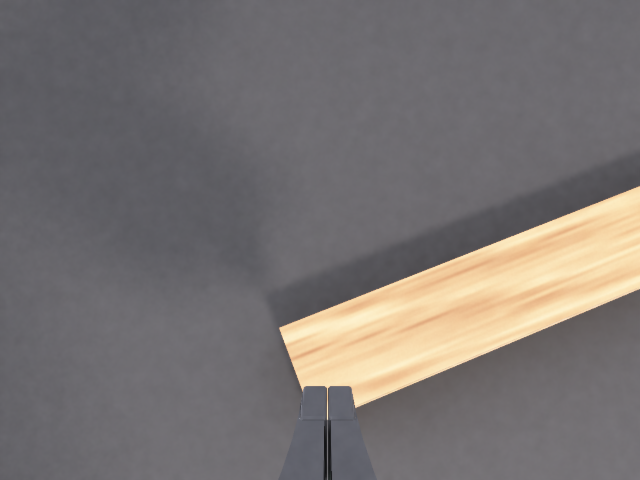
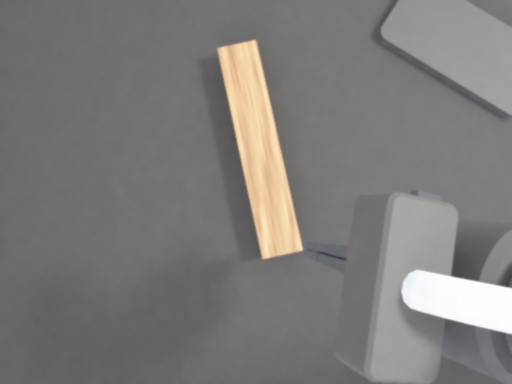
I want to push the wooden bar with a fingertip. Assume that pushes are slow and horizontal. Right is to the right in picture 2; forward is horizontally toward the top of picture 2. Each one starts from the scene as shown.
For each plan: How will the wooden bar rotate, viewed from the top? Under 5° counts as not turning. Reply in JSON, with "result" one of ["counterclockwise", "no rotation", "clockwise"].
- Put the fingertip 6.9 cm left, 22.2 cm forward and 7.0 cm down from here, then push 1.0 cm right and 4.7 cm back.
{"result": "no rotation"}
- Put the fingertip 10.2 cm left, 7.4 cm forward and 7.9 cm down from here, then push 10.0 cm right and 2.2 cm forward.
{"result": "counterclockwise"}
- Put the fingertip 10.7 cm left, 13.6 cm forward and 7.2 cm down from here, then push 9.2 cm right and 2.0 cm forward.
{"result": "clockwise"}
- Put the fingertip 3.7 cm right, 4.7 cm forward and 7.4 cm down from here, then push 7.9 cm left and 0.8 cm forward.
{"result": "clockwise"}
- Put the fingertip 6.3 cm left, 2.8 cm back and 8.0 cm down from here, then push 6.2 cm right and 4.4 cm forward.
{"result": "counterclockwise"}
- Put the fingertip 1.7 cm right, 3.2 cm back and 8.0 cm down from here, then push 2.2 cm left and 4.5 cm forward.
{"result": "no rotation"}
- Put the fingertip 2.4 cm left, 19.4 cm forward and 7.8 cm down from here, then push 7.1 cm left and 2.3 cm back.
{"result": "counterclockwise"}
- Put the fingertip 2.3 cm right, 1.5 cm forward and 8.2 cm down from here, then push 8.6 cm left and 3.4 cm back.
{"result": "clockwise"}
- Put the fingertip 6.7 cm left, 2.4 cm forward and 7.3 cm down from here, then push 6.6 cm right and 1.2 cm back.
{"result": "counterclockwise"}
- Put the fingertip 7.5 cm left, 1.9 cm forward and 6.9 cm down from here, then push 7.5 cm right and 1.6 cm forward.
{"result": "counterclockwise"}
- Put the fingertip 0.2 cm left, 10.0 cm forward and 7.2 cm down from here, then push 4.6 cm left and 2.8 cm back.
{"result": "clockwise"}
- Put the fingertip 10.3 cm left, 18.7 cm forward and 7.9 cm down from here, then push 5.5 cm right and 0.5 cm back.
{"result": "clockwise"}
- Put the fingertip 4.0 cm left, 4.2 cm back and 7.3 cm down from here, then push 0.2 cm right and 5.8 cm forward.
{"result": "no rotation"}
